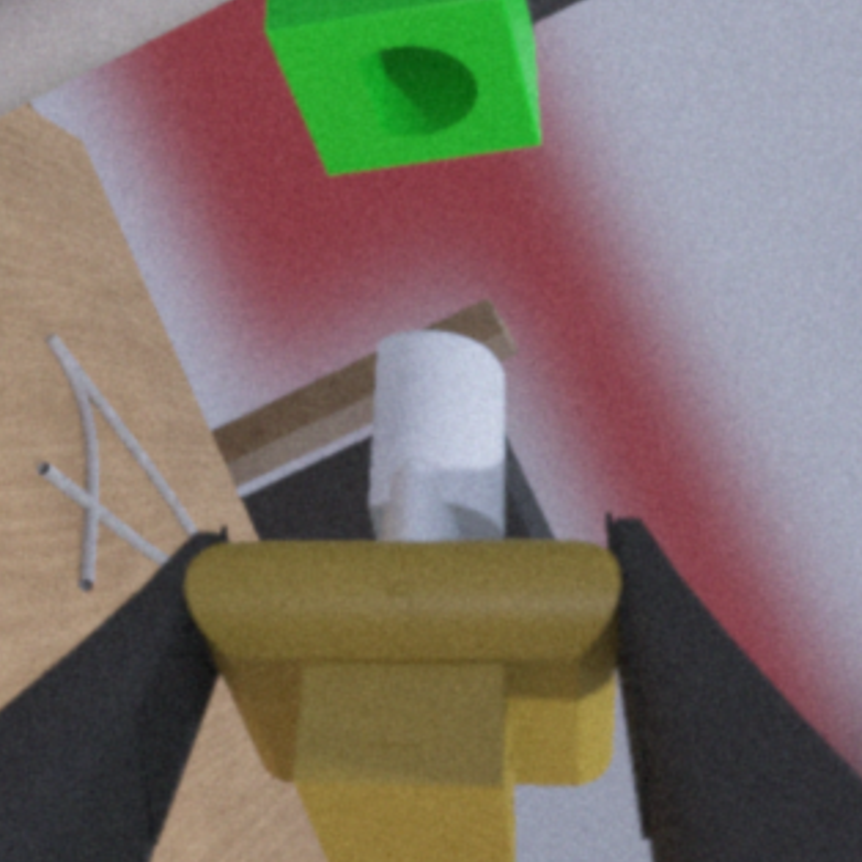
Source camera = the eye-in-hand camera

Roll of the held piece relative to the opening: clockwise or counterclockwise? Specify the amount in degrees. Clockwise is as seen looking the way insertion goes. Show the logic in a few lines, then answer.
Across its tip, its midline runs from (371, 372) to (484, 370)
Matched to the opening, that would run from (372, 376) to (483, 366)
So it's rolled about 8° clockwise
So: Clockwise, 8 deg
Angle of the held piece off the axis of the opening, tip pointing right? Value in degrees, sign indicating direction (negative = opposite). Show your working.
Tip at (427, 371)
50 mm back along its center line: (414, 809)
If it were straight, that would be at (432, 816)
The difference has a component of 18.0 px left
At about 10.39 px/mm, that's 18.0 / 10.39 = 1.7 mm
Its tail end leans asin(1.7 / 50) = 2° that way, so its tip points right
So: 2
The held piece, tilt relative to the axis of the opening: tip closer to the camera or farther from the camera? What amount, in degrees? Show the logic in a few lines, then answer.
Tip at (427, 371)
50 mm back along its center line: (414, 809)
If it were straight, that would be at (432, 816)
The difference has a component of 6.3 px closer to the camera
At about 2.92 px/mm, that's 6.3 / 2.92 = 2.2 mm
Its tail end leans asin(2.2 / 50) = 3° that way, so its tip points farther from the camera
So: Farther, 3 deg
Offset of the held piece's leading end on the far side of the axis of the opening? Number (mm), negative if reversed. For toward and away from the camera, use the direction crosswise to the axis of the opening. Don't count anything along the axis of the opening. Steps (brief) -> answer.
Tip at (427, 371), opening at (408, 92)
Gap along the axis ≈ 39.5 mm
Pushed straight in, it lands at (424, 107)
Its miss has a component of 15.0 px farther from the camera
Scale that way ≈ 5.09 px/mm
Offset = 15.0 / 5.09 = 2.9 mm
So: 2.9
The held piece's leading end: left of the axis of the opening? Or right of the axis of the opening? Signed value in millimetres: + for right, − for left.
2.1
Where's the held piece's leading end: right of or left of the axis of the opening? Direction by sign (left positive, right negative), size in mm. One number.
-2.1
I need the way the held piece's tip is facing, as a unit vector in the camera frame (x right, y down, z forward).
[0.05, -0.80, 0.60]
